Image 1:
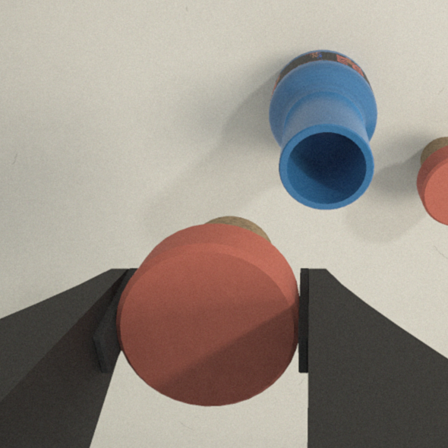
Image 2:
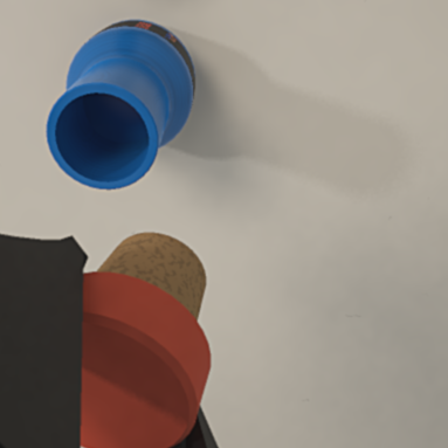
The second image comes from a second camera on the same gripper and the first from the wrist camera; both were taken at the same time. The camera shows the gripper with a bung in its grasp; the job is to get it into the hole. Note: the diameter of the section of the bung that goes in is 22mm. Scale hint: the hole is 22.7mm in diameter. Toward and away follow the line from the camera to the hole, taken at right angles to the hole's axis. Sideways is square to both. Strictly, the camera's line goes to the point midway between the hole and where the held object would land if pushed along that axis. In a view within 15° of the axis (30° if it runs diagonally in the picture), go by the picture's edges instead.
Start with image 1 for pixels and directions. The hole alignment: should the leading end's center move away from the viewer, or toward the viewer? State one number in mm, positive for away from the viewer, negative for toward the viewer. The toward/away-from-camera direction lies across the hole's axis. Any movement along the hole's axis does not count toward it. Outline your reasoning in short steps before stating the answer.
Image 1: leading end at [230, 257], hole at [326, 169]
Image 2: leading end at [158, 274], hole at [102, 139]
Let g be the gap along the axis, d the offset away from image 1's camera, and s the offset to the right in image 1
s ≈ -21.8 mm
In image 1 it looks 18.6 mm out along the axis: 0.43 g + 0.89 d + 0.16 s = 18.6
In image 2 it looks 17.3 mm out along the axis: 0.38 g - 0.77 d - 0.51 s = 17.3
Solving: g = 33.6 mm, d = 8.6 mm
So: -8.6

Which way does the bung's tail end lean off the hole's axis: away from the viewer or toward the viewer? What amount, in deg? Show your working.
Leading end at [230, 257]
30 mm back along its center line: [208, 328]
If it were straight, that would be at [205, 359]
The difference has a component of 27.9 px toward the viewer
At about 4.33 px/mm, that's 27.9 / 4.33 = 6.4 mm
Its tail end leans asin(6.4 / 30) = 12° that way, so its leading end points away from the viewer
So: toward, 12°

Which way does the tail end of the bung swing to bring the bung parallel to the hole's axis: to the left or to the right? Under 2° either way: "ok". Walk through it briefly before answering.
Leading end at [230, 257]
30 mm back along its center line: [208, 328]
If it were straight, that would be at [205, 359]
The difference has a component of 1.7 px to the right
At about 5.89 px/mm, that's 1.7 / 5.89 = 0.3 mm
Its tail end leans asin(0.3 / 30) = 1° that way, so its leading end points to the left
So: ok
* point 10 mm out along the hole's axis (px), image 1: [327, 185]
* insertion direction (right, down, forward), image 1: [0.00, -0.44, 0.90]
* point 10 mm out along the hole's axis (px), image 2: [93, 153]
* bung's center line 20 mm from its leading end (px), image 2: [123, 344]
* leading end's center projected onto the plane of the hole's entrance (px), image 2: [171, 202]
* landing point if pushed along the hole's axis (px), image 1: [247, 188]

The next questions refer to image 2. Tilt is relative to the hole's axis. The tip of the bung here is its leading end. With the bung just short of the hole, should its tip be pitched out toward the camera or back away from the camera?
Back away from the camera

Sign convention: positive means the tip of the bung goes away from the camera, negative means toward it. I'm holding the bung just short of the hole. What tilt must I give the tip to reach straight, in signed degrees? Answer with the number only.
8
